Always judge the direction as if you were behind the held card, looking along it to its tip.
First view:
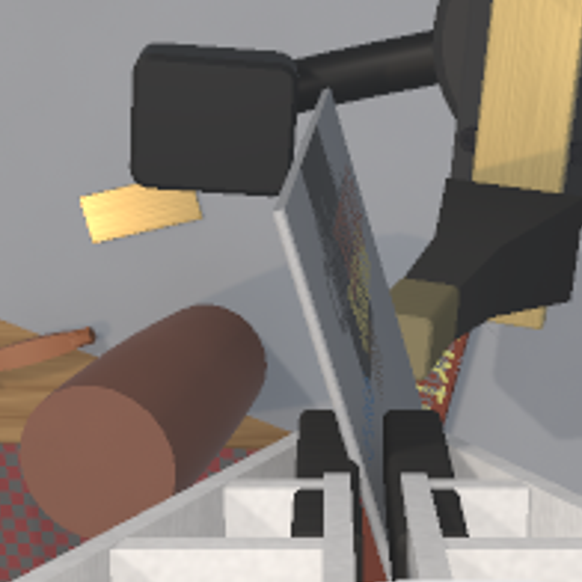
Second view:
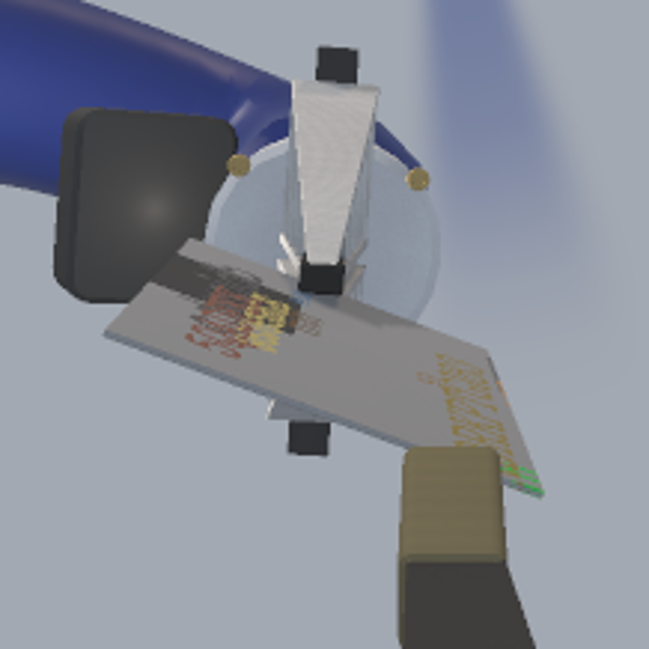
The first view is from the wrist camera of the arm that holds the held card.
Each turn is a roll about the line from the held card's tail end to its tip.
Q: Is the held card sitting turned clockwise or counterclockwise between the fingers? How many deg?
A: 17 degrees counterclockwise

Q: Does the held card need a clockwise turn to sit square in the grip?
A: Yes
